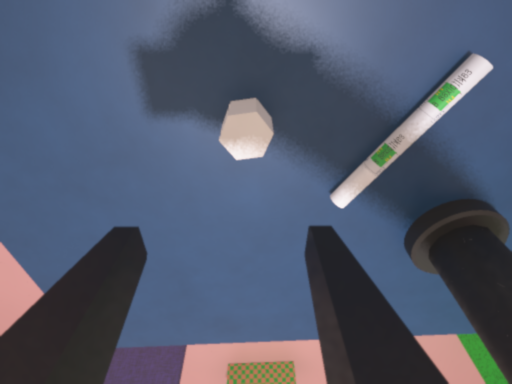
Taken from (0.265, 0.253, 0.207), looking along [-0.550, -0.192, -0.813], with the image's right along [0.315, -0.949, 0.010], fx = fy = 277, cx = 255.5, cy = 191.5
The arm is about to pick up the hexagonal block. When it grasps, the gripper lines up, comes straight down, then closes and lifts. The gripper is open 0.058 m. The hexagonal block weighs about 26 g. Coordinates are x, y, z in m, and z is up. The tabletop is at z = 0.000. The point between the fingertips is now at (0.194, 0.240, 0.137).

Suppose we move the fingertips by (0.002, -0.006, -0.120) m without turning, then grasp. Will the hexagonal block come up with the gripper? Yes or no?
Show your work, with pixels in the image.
Open fingertips: (206, 117) and (288, 117)
Their height above the table: 0.017 m
Way in: clear.
The fingers overlap it by 0.013 m from their tips.
Width at the pads: 0.036 m
Once gripped, the pads press on it about 10° from head-on.
Weight: about 26 g
Center of mass: (246, 128), 0.009 m horizontally from the middle of where it's gripped
The pads can hold that.
Answer: Yes

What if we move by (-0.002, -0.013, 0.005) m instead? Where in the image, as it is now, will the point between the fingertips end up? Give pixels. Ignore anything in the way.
(258, 261)

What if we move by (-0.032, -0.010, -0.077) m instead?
(236, 190)

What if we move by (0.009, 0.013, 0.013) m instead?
(185, 241)

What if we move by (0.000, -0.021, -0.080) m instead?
(269, 152)

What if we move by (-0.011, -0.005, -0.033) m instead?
(235, 207)

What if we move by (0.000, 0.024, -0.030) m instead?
(175, 176)

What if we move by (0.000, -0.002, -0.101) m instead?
(240, 128)

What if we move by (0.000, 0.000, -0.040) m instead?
(231, 178)
